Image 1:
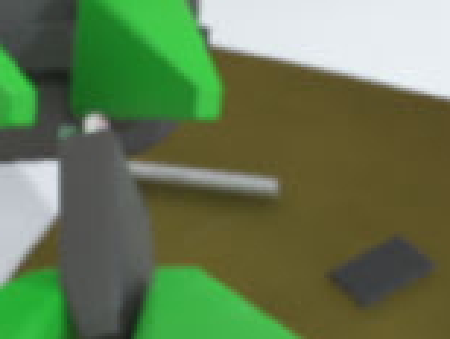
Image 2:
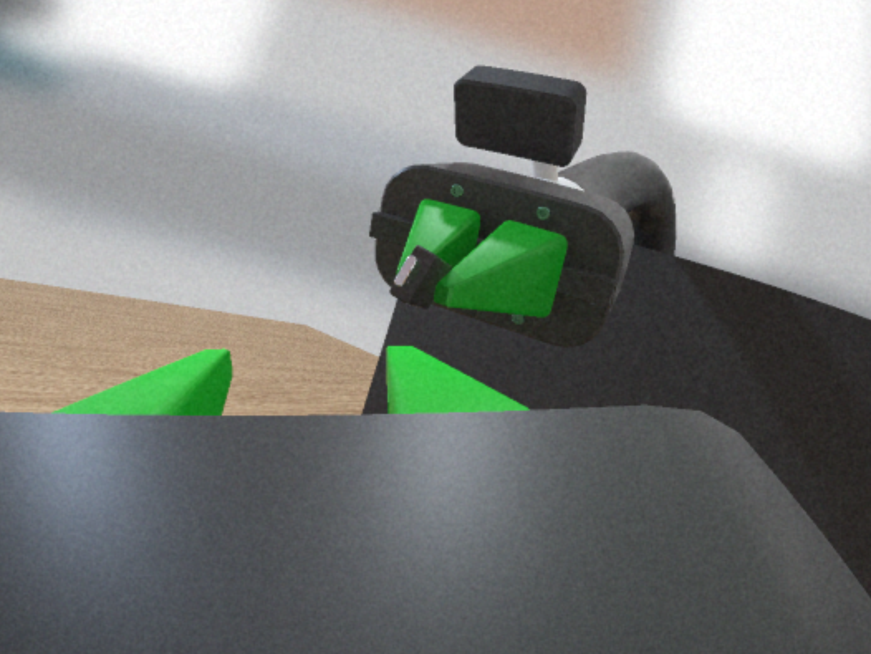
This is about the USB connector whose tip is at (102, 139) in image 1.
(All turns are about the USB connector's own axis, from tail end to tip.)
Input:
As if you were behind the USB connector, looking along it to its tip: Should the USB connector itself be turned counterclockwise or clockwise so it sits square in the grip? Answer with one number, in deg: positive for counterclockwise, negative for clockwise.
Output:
-13
